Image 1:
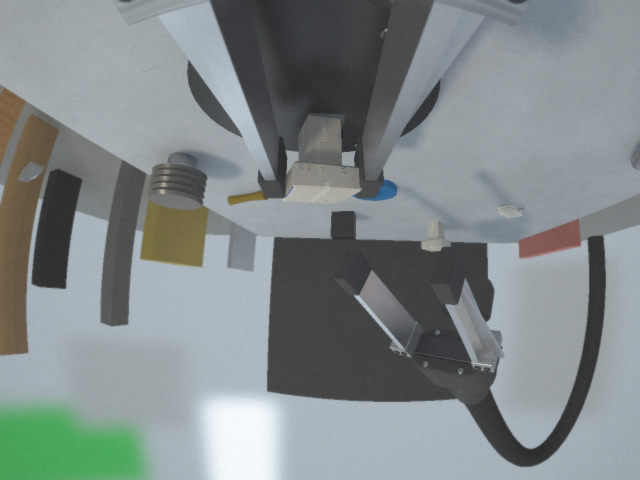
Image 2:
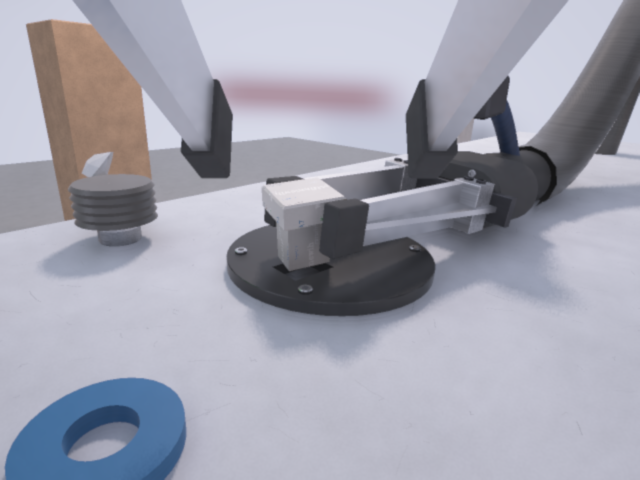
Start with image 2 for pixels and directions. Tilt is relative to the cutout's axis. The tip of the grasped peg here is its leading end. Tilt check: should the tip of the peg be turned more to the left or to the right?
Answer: left

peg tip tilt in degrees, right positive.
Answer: 2.1

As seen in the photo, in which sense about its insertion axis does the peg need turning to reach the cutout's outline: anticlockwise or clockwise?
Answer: anticlockwise

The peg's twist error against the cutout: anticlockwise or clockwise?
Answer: The twist error is clockwise.

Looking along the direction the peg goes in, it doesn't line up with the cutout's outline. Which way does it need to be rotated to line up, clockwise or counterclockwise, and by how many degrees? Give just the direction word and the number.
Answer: counterclockwise 16.5

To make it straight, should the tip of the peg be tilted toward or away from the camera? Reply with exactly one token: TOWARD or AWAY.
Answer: TOWARD

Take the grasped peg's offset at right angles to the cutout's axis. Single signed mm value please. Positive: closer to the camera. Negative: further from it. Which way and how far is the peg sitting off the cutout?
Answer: -5.0

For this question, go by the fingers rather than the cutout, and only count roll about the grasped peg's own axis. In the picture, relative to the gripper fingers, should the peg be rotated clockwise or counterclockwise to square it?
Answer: It should be rotated counterclockwise.

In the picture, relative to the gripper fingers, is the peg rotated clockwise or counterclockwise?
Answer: It's rotated clockwise.
